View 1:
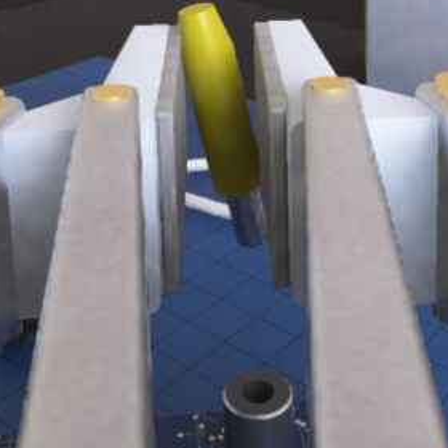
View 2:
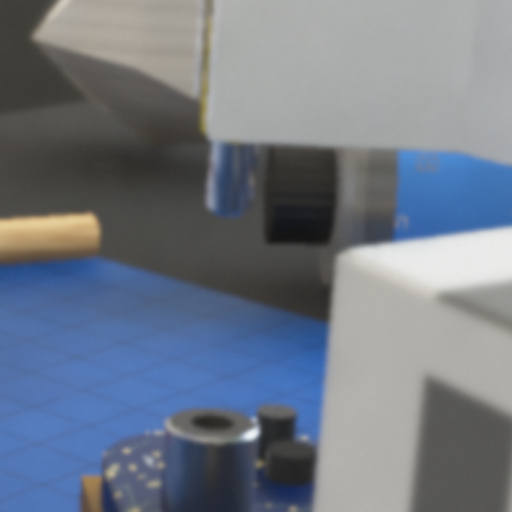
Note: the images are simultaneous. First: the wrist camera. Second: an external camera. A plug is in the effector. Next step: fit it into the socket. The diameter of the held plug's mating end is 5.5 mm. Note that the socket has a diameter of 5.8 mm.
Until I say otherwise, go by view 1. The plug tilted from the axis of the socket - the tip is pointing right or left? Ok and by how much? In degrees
Right, 11°
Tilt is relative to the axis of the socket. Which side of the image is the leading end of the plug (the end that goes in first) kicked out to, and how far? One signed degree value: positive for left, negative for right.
-11°
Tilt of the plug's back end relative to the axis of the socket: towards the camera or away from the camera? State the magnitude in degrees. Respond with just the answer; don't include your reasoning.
Towards, 1°
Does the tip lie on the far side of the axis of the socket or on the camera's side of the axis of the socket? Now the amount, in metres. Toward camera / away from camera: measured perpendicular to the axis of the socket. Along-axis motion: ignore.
0.000 m
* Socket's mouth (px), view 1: [257, 391]
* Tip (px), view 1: [254, 241]
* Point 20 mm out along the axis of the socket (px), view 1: [254, 286]
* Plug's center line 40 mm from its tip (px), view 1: [197, 17]
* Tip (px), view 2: [227, 209]
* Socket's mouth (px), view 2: [212, 422]
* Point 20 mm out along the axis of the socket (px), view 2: [222, 274]
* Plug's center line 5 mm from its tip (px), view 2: [231, 173]
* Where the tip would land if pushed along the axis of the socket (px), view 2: [212, 422]
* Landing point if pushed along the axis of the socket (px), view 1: [258, 391]
